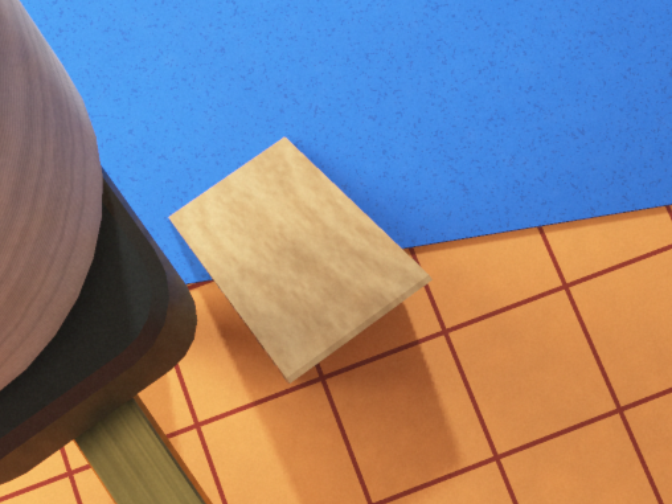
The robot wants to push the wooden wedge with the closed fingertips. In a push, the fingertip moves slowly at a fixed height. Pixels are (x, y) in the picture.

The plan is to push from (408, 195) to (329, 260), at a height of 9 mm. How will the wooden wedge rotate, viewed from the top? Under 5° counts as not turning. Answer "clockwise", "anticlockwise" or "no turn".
no turn
